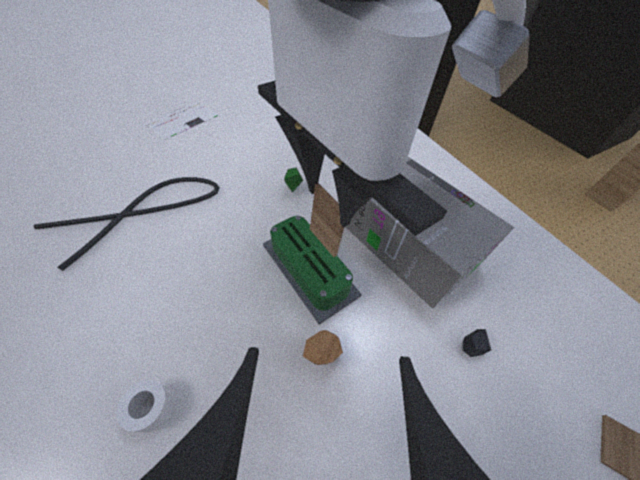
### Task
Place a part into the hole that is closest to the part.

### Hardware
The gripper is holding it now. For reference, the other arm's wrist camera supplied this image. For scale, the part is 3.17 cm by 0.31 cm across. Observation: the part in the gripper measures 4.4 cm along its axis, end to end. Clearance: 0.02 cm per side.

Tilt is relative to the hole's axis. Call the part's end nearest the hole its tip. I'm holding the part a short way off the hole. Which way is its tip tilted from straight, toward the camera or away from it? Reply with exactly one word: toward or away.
toward
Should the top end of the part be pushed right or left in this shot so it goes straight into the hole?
Left.
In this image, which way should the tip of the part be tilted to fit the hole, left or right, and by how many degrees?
Right, 4.5 degrees
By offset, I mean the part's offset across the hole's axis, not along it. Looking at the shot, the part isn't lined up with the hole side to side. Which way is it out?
Left
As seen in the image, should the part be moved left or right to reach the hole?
Right
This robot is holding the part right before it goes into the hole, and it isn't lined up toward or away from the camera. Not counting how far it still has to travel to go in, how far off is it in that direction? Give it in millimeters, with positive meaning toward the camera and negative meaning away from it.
-1.6 mm
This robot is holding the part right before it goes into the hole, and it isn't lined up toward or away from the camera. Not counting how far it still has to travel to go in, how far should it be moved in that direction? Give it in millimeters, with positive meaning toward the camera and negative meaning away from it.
+1.6 mm
